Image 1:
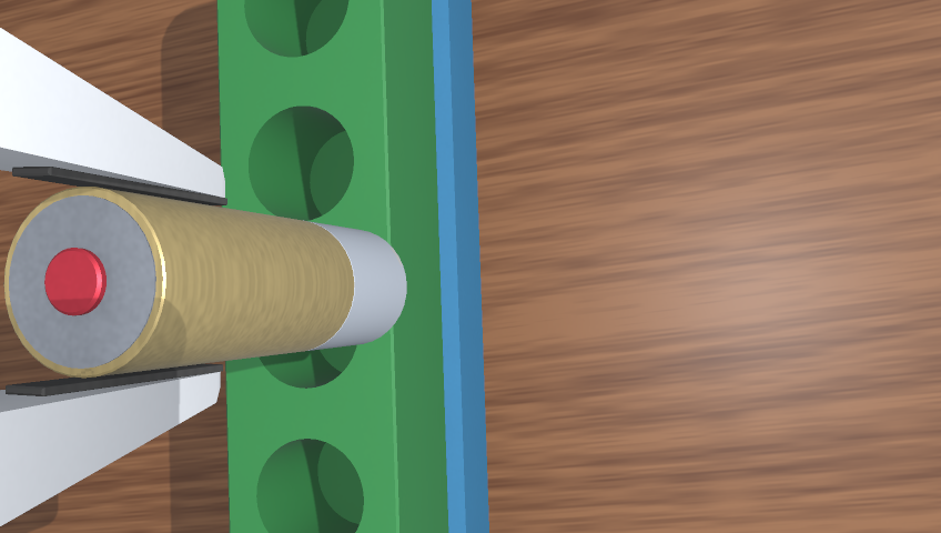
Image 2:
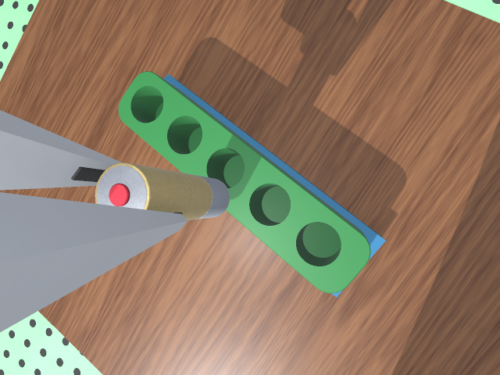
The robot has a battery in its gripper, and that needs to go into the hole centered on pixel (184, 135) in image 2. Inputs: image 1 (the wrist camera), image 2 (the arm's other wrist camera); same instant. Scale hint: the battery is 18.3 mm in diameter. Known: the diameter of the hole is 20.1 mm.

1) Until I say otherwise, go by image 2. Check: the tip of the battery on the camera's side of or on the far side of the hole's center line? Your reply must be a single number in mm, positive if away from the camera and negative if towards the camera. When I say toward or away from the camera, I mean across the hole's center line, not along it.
-26.9
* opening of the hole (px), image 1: [309, 497]
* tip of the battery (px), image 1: [353, 287]
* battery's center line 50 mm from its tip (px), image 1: [171, 283]
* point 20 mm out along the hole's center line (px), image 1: [250, 524]
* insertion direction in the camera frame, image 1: [0.29, 0.03, 0.96]
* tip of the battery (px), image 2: [211, 197]
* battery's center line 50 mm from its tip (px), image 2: [151, 195]
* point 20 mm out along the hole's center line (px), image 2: [164, 126]
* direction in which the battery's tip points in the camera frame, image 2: [0.29, 0.03, 0.96]
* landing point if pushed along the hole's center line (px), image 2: [219, 198]
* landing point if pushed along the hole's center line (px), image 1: [376, 287]
